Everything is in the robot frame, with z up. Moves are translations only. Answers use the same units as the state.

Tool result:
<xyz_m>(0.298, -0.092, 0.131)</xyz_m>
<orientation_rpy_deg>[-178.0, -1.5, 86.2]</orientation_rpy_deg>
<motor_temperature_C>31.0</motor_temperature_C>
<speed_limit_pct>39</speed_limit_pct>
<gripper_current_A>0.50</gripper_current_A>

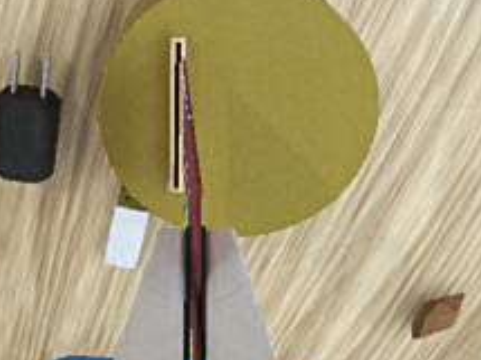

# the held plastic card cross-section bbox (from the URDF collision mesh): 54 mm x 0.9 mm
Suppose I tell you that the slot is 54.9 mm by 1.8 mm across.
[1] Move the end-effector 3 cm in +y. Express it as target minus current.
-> (0.000, 0.030, 0.000)
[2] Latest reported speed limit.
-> 39%
